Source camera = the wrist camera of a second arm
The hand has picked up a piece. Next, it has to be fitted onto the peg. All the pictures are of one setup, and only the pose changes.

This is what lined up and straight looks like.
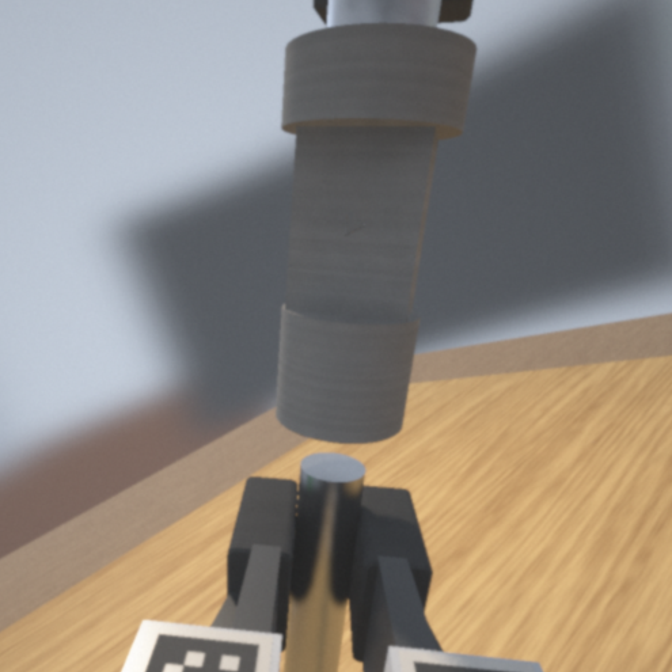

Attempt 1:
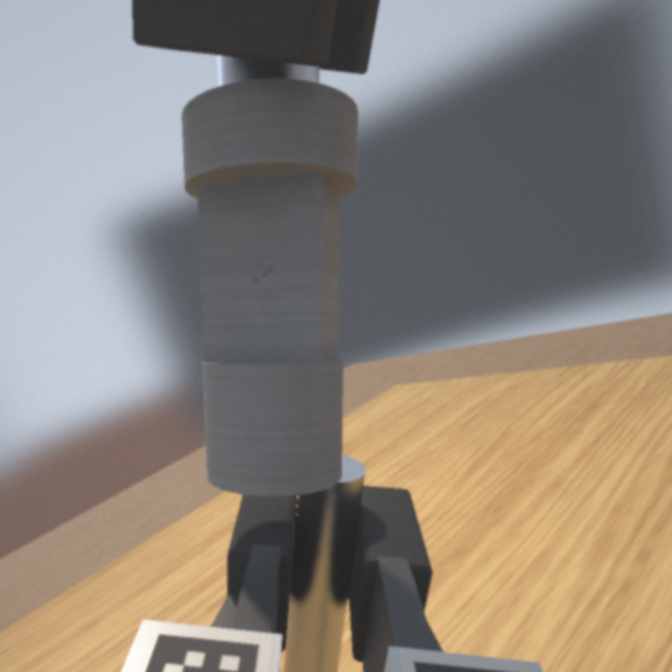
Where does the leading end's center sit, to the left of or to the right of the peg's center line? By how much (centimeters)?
left, 1.0 cm
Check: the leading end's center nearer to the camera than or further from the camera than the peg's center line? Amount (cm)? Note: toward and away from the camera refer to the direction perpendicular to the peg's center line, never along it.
nearer, 1.1 cm
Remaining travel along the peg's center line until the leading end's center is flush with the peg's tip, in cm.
0.2 cm

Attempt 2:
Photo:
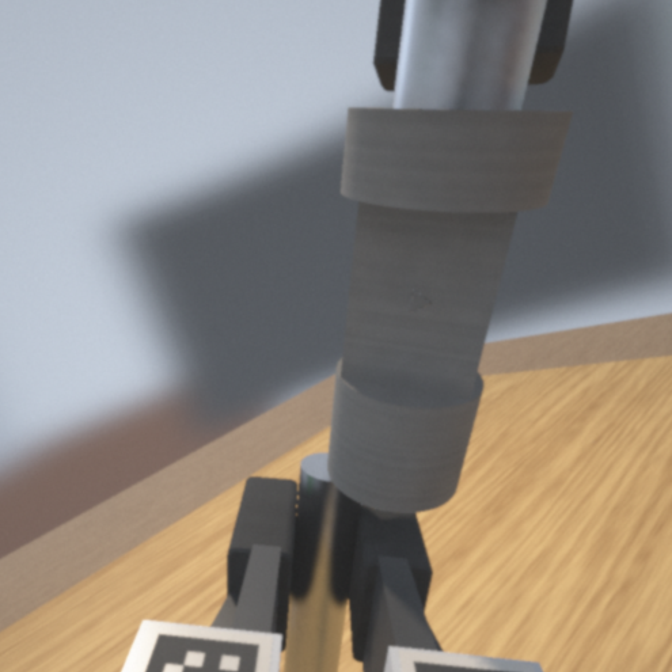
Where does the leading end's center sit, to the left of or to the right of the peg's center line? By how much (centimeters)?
right, 1.0 cm
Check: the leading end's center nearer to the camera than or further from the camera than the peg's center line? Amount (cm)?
nearer, 0.3 cm
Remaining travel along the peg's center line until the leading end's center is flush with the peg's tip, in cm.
0.2 cm

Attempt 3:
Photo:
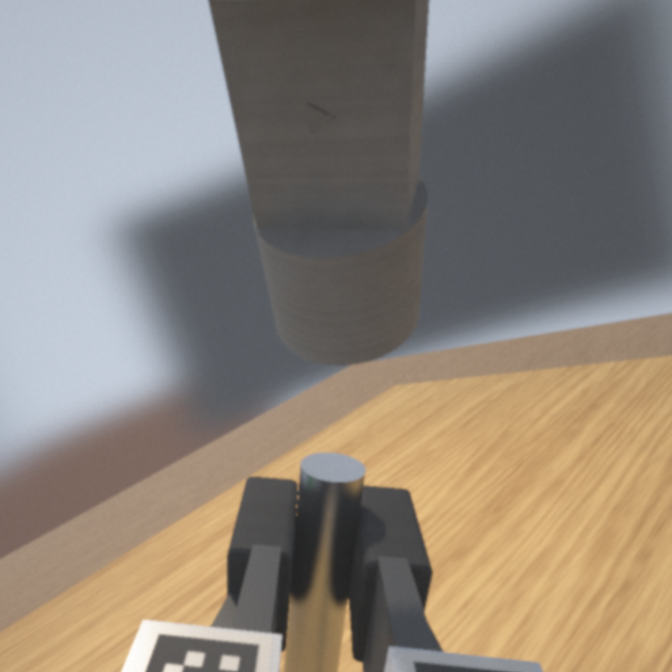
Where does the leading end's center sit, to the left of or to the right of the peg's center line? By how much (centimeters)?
left, 0.1 cm
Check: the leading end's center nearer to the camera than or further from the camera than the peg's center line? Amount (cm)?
nearer, 0.3 cm
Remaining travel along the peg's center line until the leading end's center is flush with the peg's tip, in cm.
2.8 cm

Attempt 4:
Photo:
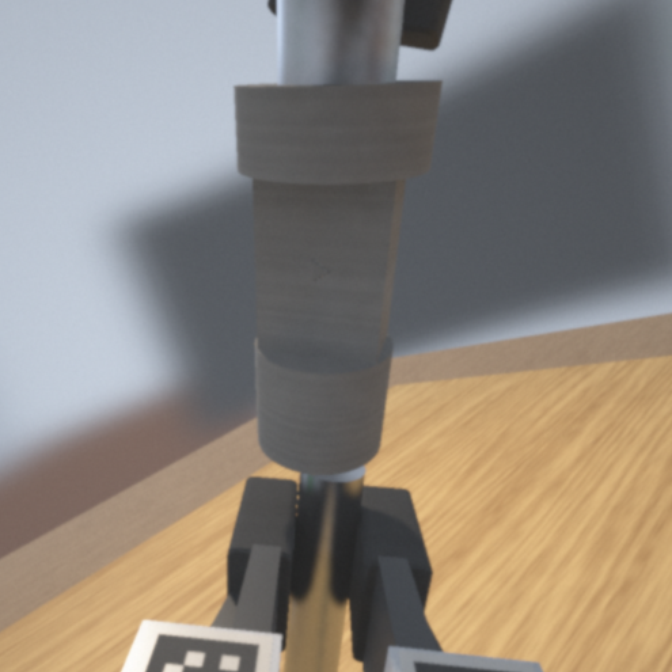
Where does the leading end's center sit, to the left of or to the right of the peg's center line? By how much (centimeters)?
left, 0.3 cm
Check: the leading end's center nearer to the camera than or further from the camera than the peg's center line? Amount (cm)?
further, 0.1 cm
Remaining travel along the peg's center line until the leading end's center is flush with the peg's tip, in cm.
0.5 cm

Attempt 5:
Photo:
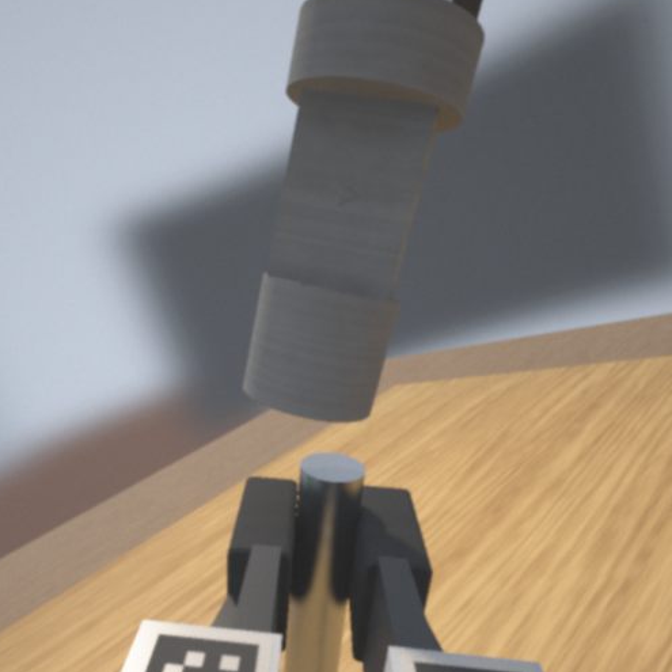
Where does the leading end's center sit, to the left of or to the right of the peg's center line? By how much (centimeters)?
left, 0.6 cm
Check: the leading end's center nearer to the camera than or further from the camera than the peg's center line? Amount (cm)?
nearer, 0.2 cm
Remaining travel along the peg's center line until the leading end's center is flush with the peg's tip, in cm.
1.3 cm

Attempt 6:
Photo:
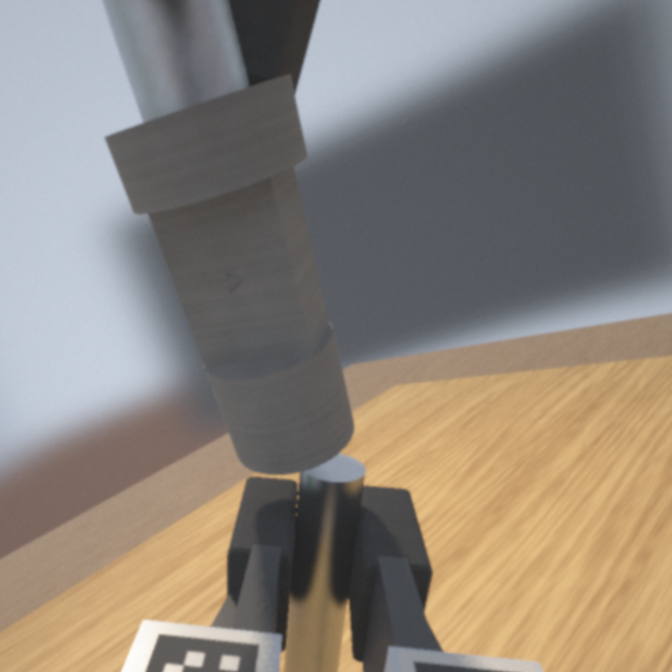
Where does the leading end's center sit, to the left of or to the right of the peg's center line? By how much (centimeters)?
left, 0.7 cm
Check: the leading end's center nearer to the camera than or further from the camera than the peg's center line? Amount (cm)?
further, 0.1 cm
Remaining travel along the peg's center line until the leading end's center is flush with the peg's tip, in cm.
0.5 cm

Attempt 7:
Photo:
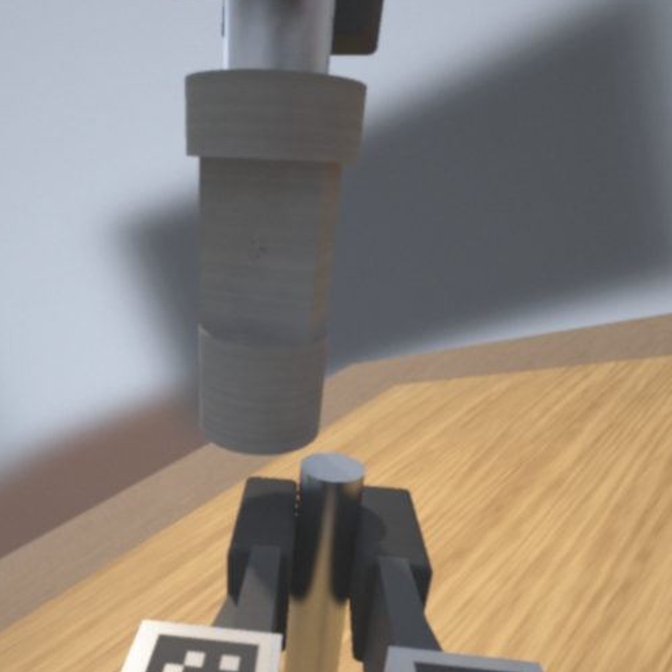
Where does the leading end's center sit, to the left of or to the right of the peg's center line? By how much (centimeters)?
left, 1.4 cm
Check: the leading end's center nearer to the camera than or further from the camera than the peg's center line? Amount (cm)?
further, 0.3 cm
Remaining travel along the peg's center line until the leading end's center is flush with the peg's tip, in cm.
0.5 cm
